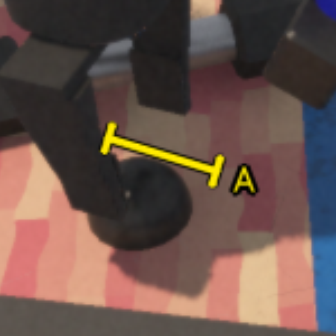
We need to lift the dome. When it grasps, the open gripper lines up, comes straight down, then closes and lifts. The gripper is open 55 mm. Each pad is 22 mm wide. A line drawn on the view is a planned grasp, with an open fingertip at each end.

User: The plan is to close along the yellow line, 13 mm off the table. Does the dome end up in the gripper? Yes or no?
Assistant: No
